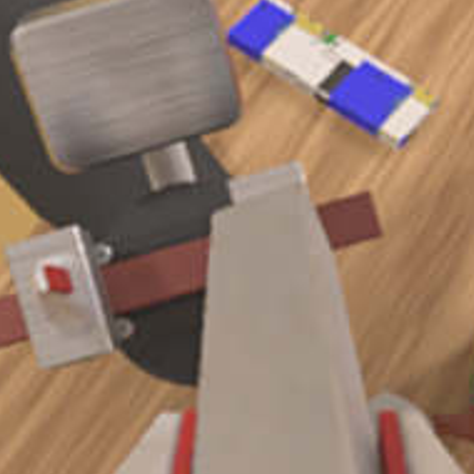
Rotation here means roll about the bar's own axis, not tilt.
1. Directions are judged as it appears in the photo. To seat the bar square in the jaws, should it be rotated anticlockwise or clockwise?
Clockwise
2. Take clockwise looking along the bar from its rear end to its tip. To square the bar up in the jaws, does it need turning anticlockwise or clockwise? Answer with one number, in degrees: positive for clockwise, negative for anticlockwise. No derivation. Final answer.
+22
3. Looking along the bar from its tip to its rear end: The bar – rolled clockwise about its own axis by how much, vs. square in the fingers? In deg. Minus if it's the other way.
+22
